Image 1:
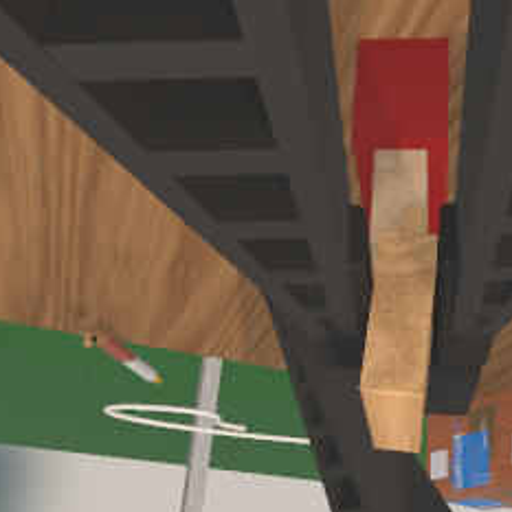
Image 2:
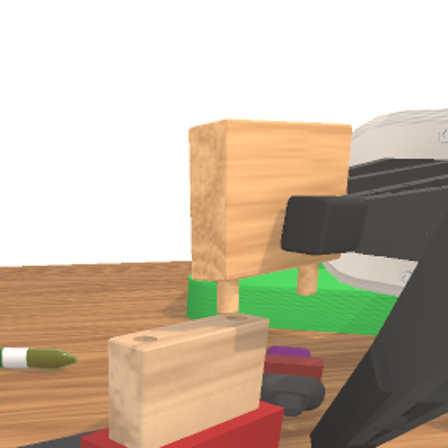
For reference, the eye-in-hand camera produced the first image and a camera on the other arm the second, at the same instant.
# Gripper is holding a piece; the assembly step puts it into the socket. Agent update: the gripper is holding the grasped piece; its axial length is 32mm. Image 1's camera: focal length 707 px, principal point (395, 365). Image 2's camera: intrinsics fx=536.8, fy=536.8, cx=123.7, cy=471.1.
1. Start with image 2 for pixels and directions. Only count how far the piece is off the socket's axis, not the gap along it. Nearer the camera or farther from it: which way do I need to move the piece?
Nearer the camera.

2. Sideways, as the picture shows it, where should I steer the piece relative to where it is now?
Further left

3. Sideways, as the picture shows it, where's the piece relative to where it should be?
Too far right

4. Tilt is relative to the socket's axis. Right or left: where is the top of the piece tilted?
left

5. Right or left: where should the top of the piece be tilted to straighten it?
right
